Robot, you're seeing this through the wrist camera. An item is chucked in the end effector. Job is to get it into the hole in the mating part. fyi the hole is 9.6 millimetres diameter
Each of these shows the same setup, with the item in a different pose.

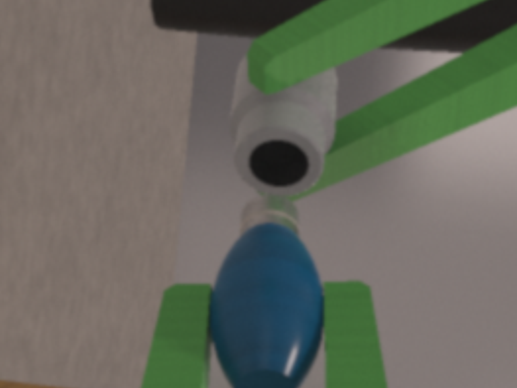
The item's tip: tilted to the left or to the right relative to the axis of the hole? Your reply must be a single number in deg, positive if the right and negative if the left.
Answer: -2.7

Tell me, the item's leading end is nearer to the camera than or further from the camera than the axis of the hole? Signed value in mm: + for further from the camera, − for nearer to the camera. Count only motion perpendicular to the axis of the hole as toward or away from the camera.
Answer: 1

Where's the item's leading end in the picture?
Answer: x=270, y=215

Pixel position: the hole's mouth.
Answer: x=278, y=163

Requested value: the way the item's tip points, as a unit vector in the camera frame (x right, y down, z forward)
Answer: [0.01, -0.74, 0.67]

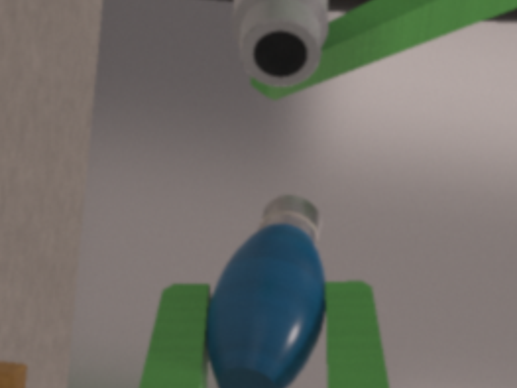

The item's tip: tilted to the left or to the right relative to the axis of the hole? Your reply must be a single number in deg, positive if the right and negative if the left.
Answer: 10.7

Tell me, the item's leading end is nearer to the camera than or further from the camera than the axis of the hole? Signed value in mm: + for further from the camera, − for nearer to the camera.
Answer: 2

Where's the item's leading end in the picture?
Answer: x=292, y=216

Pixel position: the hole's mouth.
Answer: x=280, y=54

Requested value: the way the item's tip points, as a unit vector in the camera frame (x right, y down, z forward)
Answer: [0.18, -0.73, 0.66]

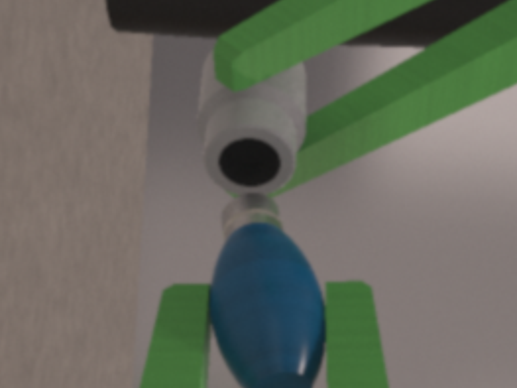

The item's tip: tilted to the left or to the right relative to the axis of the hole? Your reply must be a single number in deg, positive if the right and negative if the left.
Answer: -9.1

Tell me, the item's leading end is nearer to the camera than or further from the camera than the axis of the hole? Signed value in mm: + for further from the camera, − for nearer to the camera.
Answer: 4

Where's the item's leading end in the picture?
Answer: x=250, y=214

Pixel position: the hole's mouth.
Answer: x=249, y=163

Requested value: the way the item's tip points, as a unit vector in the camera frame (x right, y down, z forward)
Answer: [-0.15, -0.76, 0.63]
